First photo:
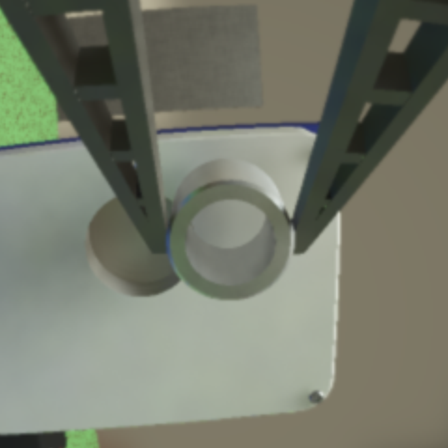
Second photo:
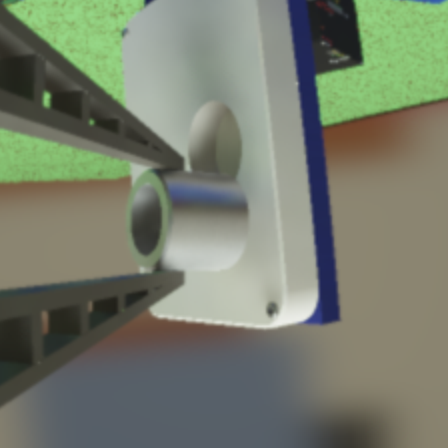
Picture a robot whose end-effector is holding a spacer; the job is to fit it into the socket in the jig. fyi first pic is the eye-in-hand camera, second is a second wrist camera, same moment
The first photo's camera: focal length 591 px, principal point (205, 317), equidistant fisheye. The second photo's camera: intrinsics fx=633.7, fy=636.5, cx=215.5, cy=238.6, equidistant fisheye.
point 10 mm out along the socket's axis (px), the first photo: (139, 257)
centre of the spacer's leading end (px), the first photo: (227, 212)
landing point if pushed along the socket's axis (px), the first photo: (224, 206)
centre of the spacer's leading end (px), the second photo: (221, 221)
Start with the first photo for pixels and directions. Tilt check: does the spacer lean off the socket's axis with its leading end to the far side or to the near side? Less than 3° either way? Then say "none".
none
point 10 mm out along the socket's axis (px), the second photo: (185, 148)
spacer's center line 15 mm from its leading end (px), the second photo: (176, 220)
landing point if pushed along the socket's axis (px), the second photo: (237, 220)
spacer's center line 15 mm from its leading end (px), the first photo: (229, 230)
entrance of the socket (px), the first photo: (140, 245)
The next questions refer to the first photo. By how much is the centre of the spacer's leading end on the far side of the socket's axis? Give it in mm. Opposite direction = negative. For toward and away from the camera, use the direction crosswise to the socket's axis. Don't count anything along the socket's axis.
-7.0
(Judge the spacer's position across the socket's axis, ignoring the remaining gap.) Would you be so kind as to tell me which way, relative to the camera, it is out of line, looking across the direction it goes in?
Toward the camera
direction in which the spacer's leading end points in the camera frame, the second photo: [0.84, 0.01, 0.54]
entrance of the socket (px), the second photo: (213, 148)
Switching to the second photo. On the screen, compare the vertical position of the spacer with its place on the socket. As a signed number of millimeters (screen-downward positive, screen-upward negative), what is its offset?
+21.8 mm
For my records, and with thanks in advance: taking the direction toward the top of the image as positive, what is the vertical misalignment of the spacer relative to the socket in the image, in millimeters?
-21.8 mm
